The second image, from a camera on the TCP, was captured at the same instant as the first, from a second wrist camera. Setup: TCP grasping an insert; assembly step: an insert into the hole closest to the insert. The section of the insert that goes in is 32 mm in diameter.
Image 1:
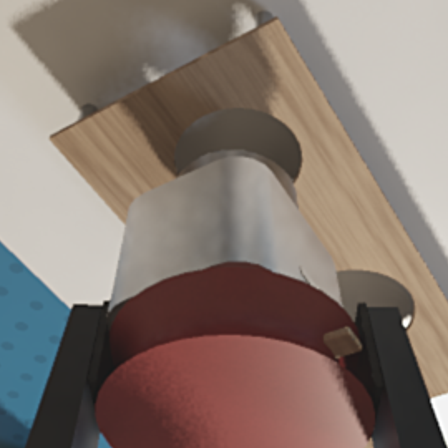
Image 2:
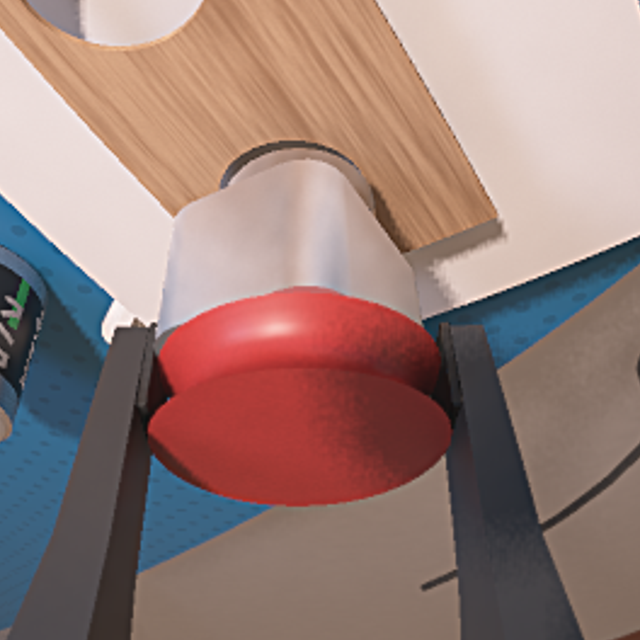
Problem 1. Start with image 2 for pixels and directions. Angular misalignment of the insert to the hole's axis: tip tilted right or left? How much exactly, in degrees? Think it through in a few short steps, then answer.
Tip at [298, 202]
50 mm back along its center line: [299, 406]
If it were straight, that would be at [295, 409]
The difference has a component of 3.8 px right
At about 5.98 px/mm, that's 3.8 / 5.98 = 0.6 mm
Its rear end leans asin(0.6 / 50) = 1° that way, so its tip points left
=> left, 1 deg

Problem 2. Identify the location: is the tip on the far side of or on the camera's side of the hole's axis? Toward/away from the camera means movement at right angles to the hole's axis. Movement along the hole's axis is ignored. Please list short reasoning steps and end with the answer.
Image 2: tip at [298, 202], hole at [292, 196]
Image 1: tip at [233, 197], hole at [237, 161]
Let g be the gap along the axis, d the offset away from image 2's camera, and s the offset to the right in image 2
s ≈ 1.3 mm
In image 2 it looks 1.3 mm out along the axis: 0.7 g + 0.71 d = 1.3
In image 1 it looks 8.9 mm out along the axis: 0.61 g - 0.79 d - 0.03 s = 8.9
Solving: g = 7.5 mm, d = -5.5 mm
=> camera's side
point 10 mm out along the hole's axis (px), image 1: [238, 186]
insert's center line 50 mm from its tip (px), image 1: [233, 380]
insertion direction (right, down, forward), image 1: [0.03, -0.51, 0.86]
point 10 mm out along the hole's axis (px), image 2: [292, 229]
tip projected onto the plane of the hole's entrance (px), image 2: [298, 178]
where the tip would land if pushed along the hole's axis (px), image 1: [232, 178]

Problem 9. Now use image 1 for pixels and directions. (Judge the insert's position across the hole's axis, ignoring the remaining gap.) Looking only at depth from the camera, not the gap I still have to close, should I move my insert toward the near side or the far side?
Toward the near side.

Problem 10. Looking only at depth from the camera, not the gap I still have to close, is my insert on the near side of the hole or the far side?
It's on the far side.
